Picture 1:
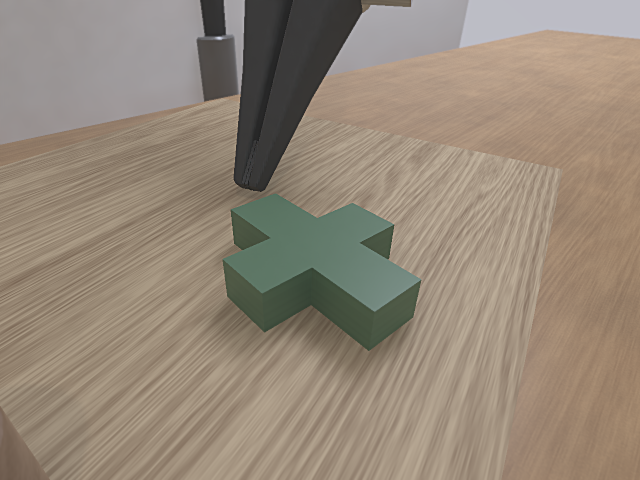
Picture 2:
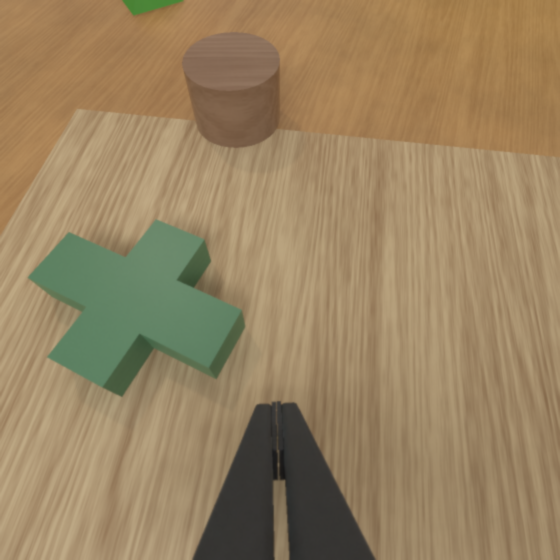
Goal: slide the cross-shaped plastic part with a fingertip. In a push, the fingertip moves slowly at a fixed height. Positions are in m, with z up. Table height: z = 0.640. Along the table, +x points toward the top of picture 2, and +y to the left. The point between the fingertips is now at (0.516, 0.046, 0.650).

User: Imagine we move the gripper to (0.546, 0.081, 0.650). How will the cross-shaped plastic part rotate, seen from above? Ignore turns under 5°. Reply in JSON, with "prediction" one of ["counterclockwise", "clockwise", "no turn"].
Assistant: {"prediction": "no turn"}

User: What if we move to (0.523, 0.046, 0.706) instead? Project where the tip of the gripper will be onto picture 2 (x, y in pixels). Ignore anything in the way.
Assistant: (275, 349)

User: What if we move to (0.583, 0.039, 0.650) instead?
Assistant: (292, 258)

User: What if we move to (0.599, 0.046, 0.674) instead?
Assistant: (277, 195)
